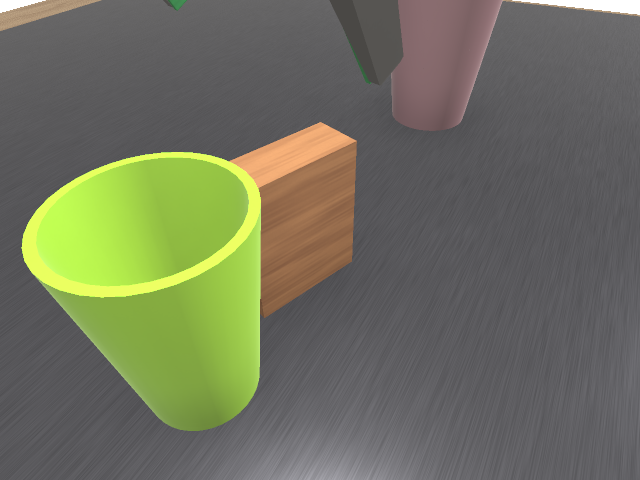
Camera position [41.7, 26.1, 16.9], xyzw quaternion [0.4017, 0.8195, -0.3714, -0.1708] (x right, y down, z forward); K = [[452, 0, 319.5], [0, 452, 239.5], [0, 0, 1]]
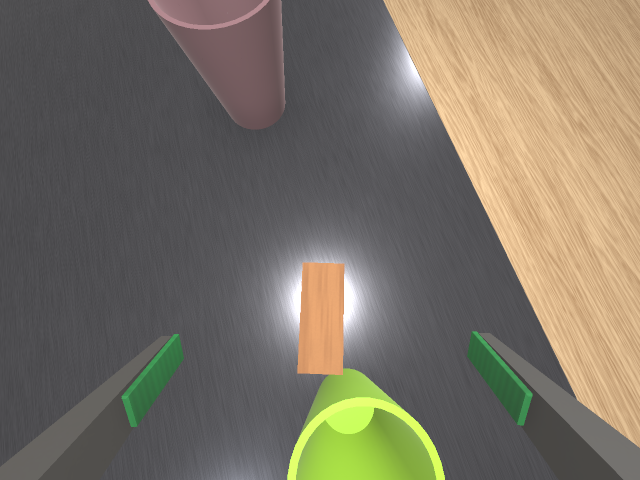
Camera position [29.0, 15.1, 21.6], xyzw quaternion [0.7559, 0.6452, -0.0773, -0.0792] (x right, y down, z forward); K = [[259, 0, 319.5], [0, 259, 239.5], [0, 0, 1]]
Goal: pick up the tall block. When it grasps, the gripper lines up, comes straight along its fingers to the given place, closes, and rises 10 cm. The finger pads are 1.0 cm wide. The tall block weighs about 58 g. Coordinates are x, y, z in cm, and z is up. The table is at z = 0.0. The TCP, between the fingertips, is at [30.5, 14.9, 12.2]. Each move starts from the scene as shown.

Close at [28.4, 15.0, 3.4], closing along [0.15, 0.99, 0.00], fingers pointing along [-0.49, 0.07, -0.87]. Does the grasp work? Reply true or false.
true

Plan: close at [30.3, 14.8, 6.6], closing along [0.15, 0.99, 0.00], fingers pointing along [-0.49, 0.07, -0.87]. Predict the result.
It's held firmly, and lifts cleanly.

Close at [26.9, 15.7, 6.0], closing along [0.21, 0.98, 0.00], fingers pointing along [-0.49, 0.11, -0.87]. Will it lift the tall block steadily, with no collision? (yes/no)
yes

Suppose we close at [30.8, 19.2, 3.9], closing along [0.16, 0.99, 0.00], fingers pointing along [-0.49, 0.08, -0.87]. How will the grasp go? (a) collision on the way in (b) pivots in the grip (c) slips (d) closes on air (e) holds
a

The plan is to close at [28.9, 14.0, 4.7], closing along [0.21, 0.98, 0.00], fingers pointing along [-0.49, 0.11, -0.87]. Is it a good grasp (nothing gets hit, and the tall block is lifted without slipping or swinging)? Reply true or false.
true

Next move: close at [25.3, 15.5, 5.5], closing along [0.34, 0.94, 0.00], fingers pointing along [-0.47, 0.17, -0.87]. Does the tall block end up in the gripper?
No.
